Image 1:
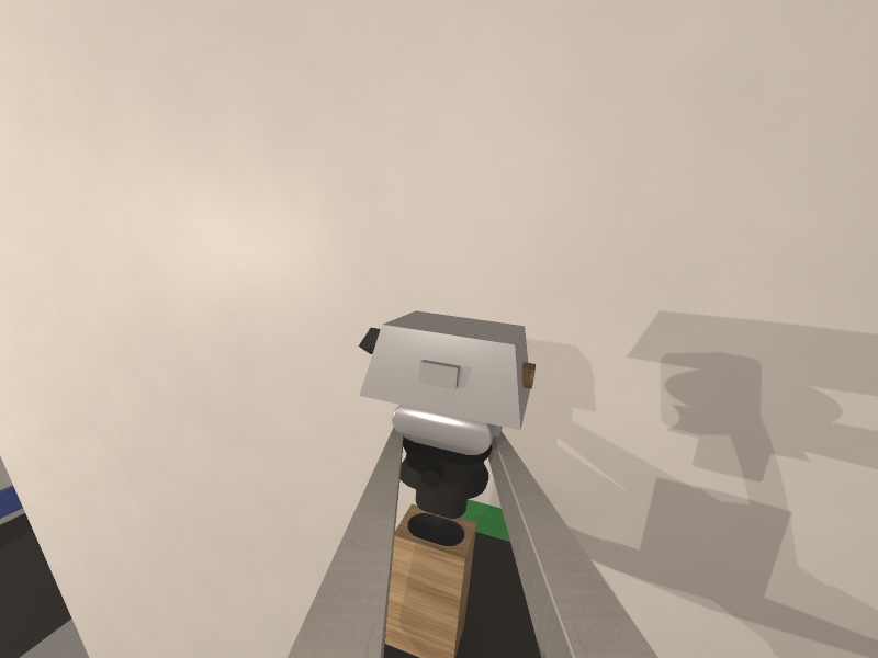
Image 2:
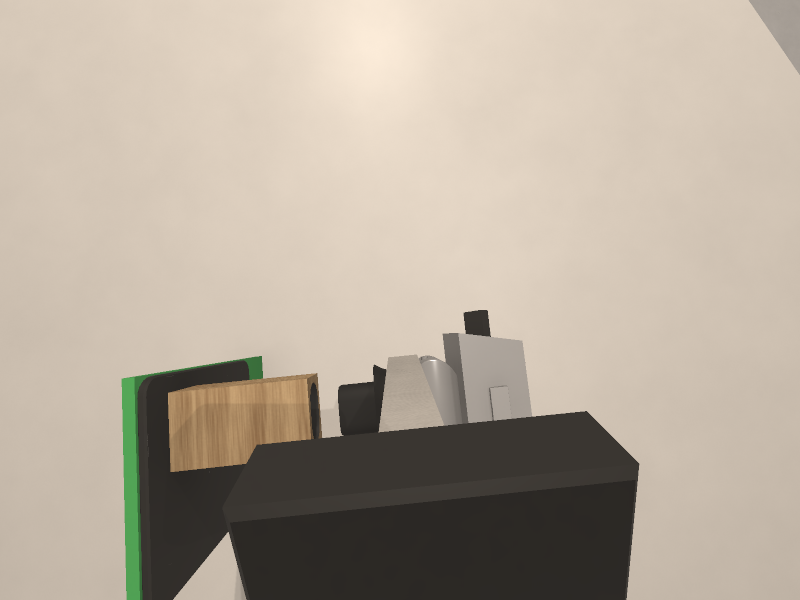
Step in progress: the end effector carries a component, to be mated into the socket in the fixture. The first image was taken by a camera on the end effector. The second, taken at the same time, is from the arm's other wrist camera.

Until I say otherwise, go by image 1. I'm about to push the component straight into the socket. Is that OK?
Yes. It's lined up and straight, so slide it straight in.

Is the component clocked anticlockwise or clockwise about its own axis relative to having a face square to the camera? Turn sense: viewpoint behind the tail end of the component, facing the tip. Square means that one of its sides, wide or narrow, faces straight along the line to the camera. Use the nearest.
Clockwise

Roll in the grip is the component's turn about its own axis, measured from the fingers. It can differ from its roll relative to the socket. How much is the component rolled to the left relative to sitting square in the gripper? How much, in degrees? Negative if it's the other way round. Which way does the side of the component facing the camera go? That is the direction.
+20
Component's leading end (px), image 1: (440, 505)
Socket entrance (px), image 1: (436, 528)
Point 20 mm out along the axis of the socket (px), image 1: (440, 484)
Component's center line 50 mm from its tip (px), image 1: (452, 386)
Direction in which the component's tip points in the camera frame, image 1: [-0.08, 0.97, 0.22]
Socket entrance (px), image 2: (315, 411)
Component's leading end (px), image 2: (340, 410)
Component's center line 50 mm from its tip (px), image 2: (461, 397)
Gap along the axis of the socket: 10.4 mm
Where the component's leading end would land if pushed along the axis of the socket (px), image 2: (315, 413)
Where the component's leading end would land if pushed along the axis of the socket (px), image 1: (438, 528)
